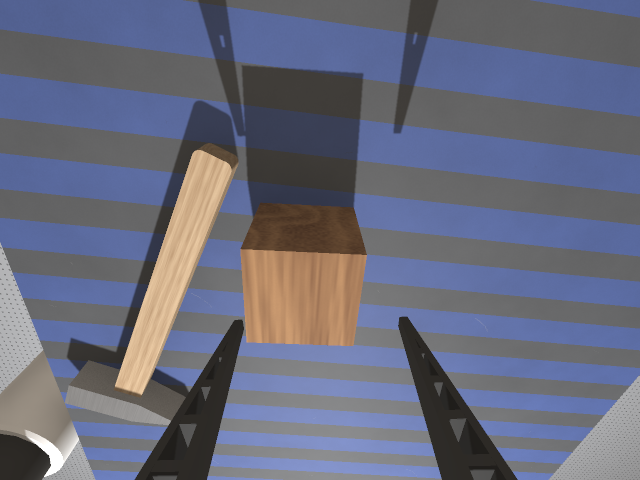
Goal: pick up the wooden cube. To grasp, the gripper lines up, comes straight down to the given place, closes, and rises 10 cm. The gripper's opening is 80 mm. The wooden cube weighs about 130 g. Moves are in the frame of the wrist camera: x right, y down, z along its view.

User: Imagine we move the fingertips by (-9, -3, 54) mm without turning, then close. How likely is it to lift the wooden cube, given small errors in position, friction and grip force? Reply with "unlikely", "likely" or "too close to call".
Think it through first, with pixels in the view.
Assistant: Open fingertips: (248, 299) and (365, 297)
Their height above the table: 19 mm
Way in: clear.
The fingers overlap it by 41 mm from their tips.
Width at the pads: 60 mm
Once gripped, the pads press on it head-on.
Weight: about 130 g
Center of mass: (304, 270), 30 mm horizontally from the middle of where it's gripped
The pads can hold that.
Answer: likely
